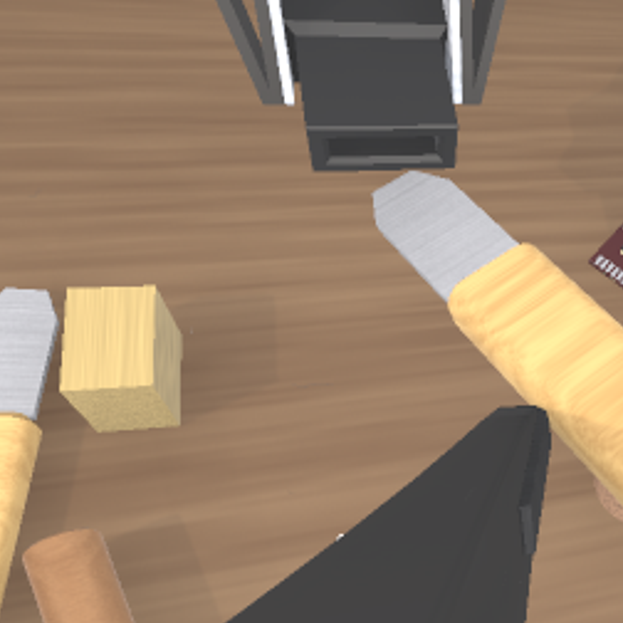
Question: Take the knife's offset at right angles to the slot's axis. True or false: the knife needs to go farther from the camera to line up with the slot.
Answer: False
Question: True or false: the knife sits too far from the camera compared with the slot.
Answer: True
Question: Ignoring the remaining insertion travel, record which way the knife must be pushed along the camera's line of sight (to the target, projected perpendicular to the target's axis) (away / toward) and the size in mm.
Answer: Toward, 4.4 mm
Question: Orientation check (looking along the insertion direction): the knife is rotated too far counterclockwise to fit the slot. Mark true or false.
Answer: True
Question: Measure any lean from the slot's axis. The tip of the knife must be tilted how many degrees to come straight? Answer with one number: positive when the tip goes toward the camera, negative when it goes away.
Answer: +19°
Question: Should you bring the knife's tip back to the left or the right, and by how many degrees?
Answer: The right, 23°
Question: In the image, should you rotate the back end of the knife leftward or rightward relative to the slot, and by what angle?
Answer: Leftward, 23°
